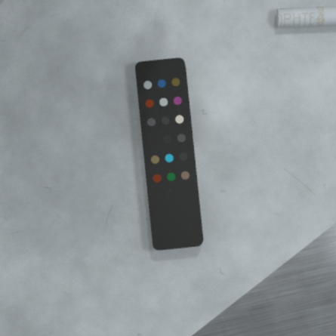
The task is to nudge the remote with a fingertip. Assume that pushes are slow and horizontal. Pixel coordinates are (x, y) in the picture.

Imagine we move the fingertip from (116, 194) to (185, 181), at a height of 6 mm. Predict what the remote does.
It slides, and turns counterclockwise by about 25° (seen from above).
